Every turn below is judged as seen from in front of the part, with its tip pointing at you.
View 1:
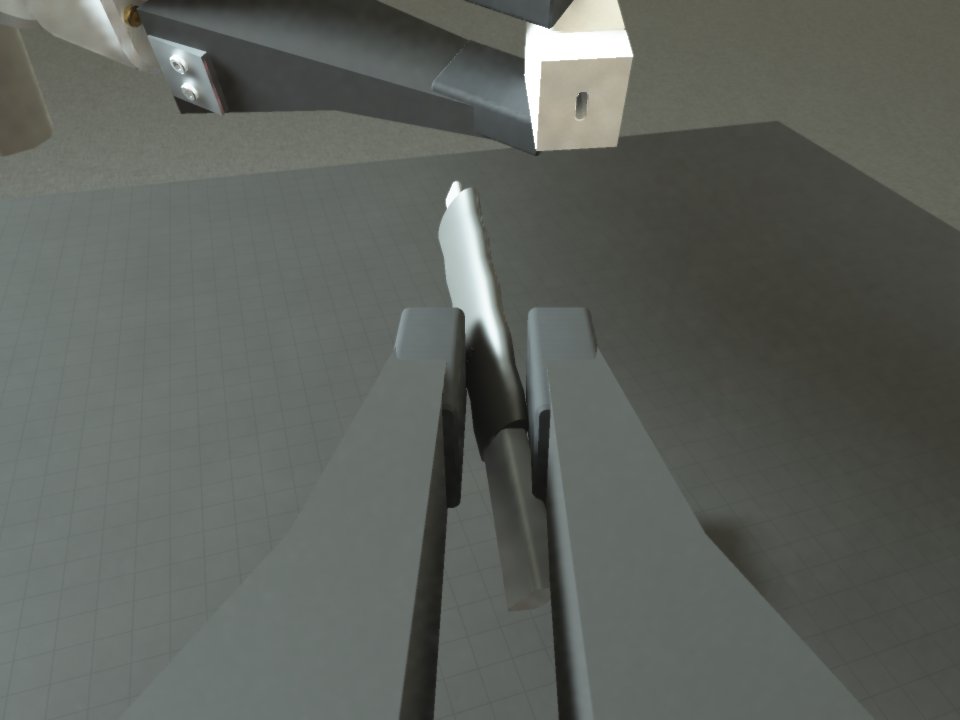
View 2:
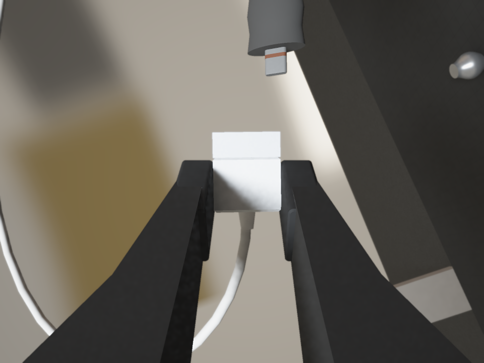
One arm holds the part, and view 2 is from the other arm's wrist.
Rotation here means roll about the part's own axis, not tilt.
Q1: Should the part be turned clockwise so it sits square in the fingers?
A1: yes
